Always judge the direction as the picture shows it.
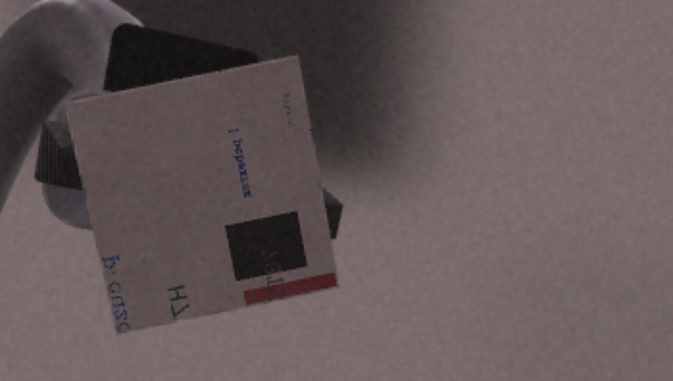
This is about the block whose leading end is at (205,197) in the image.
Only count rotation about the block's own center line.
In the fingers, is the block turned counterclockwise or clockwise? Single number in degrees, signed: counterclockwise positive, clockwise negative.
23
